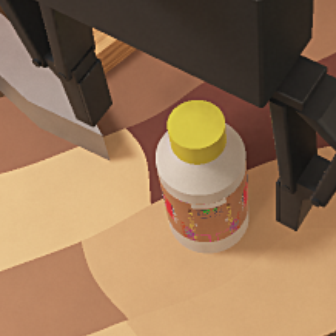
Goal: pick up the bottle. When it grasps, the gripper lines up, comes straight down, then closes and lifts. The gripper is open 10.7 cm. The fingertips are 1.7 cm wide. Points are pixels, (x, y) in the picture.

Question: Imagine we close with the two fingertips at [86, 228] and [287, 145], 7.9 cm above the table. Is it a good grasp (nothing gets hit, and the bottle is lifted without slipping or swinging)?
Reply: No
